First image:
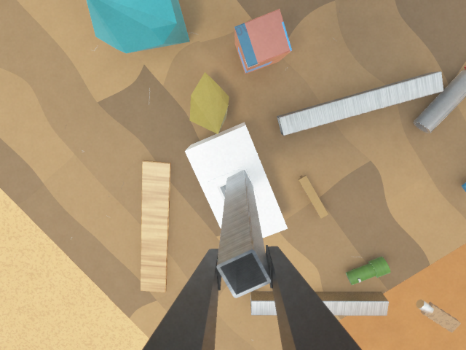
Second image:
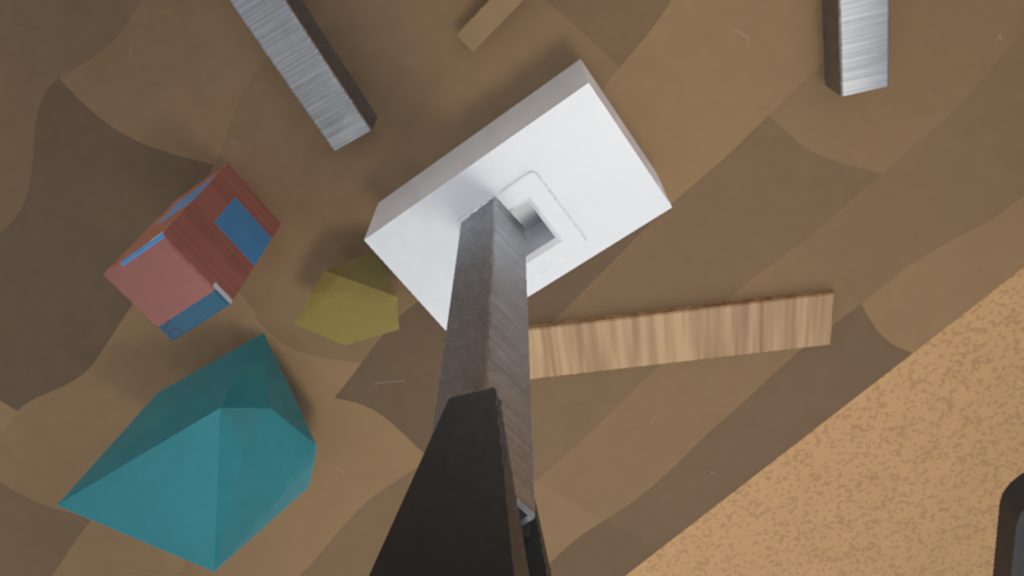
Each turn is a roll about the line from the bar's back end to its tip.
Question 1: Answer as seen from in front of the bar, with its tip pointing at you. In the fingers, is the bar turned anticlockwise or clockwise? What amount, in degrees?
clockwise, 24.2°
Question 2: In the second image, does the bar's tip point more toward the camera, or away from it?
away
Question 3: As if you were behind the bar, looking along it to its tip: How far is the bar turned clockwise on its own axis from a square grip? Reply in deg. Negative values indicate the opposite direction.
-24.2
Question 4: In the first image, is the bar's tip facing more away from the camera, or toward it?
away
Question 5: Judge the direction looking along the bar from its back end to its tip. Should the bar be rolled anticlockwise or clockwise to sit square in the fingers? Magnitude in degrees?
clockwise, 24.2°
